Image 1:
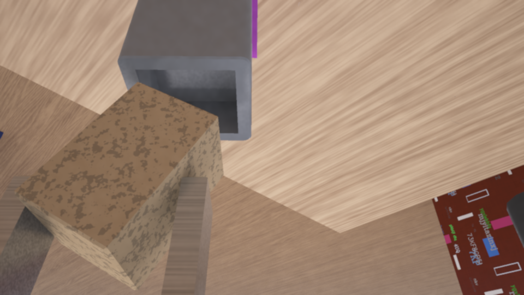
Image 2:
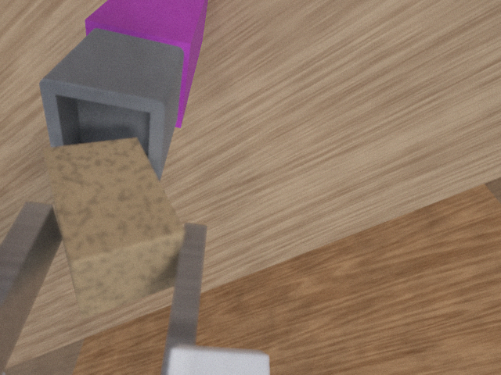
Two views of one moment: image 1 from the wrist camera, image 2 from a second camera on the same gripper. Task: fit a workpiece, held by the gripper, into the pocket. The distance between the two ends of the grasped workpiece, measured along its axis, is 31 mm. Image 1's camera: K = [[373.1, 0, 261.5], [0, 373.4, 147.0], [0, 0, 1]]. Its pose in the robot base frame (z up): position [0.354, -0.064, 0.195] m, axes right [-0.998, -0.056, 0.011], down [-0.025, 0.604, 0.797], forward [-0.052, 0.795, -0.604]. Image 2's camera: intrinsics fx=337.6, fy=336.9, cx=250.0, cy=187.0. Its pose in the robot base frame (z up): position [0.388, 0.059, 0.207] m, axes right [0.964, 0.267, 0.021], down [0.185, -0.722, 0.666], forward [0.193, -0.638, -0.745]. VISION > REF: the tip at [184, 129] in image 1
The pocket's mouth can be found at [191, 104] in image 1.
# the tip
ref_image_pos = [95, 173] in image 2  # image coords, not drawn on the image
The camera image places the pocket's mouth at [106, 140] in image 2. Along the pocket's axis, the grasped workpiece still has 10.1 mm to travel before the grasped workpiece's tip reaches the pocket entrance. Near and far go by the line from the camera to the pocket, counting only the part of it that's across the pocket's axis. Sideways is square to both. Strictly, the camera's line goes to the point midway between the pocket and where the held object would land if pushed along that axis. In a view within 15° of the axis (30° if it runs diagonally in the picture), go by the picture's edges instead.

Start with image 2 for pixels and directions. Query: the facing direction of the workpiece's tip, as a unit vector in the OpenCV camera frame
[-0.49, -0.67, 0.55]
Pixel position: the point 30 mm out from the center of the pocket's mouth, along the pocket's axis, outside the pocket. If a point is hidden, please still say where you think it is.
[59, 228]
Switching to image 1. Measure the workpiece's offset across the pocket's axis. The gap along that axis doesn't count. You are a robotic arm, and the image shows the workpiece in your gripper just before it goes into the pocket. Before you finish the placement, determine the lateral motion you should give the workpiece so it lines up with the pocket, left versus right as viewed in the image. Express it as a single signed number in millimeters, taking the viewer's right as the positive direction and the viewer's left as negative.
+0.8 mm
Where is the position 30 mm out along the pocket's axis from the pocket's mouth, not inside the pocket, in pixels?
[175, 219]
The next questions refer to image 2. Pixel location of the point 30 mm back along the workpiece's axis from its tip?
[131, 275]
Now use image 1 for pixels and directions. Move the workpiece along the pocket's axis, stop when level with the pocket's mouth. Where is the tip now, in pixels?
[189, 96]
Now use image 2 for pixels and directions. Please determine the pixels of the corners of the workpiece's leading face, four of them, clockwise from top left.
[44, 148], [134, 138], [133, 193], [57, 208]
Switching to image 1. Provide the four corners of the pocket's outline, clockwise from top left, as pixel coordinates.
[135, 69], [235, 70], [238, 133], [155, 133]
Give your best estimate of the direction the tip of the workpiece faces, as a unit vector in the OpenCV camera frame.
[0.48, -0.68, 0.55]
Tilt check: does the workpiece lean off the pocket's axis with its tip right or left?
right
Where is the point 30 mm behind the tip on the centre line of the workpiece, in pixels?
[81, 243]
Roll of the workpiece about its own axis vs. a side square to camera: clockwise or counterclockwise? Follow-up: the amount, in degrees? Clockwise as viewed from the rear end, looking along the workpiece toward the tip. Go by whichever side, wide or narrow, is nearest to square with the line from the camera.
counterclockwise, 32°
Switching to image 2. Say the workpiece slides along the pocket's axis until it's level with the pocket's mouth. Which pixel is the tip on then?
[107, 149]
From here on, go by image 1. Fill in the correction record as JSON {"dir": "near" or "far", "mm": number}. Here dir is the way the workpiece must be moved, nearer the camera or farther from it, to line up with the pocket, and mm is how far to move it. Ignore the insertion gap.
{"dir": "far", "mm": 2.6}
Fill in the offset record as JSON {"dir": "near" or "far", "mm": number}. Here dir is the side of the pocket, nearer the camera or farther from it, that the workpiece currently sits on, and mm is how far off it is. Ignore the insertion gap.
{"dir": "near", "mm": 2.6}
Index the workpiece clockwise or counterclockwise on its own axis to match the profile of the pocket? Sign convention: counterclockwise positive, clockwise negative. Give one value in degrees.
0
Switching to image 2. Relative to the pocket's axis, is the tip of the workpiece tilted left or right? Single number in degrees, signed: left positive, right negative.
+27
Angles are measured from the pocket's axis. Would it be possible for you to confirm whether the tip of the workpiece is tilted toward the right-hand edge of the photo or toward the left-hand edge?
It is tilted toward the left-hand edge.
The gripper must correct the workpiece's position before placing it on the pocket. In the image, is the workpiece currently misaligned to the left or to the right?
To the right
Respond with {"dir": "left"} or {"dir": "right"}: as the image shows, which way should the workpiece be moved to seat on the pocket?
{"dir": "left"}
